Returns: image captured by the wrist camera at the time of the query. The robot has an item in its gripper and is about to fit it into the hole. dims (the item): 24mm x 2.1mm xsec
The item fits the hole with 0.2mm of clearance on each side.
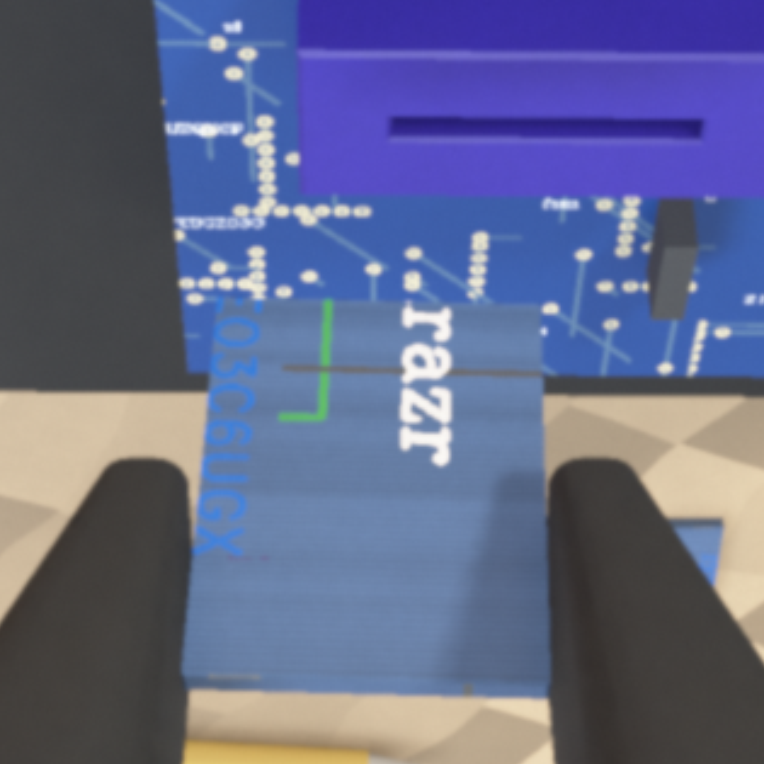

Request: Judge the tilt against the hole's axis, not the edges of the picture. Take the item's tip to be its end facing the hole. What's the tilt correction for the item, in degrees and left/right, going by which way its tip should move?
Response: 2° left

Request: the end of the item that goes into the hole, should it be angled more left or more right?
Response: left

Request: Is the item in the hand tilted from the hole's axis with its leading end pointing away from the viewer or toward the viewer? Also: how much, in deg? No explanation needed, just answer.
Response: Away, 3°

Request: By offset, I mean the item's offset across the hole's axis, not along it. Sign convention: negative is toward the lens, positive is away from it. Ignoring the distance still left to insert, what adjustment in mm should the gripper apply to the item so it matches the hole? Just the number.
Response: -1.9

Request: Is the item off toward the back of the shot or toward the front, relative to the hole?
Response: Toward the back

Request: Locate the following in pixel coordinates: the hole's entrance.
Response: (546, 130)

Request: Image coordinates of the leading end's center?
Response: (378, 308)

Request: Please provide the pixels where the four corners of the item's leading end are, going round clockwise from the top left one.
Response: (217, 295), (540, 302), (539, 320), (219, 313)

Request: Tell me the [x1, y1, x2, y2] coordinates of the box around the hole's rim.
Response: [390, 119, 704, 142]

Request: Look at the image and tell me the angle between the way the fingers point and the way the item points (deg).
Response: 16°

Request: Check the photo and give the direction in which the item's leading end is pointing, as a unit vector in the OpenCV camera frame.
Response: [0.03, -0.76, 0.65]

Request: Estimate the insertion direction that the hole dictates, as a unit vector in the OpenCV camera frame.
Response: [0.00, -0.79, 0.62]

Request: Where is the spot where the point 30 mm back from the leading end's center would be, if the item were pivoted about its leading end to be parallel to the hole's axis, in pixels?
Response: (380, 671)

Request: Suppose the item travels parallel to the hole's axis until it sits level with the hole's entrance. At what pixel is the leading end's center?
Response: (378, 152)

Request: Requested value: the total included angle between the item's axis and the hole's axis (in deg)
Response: 3°
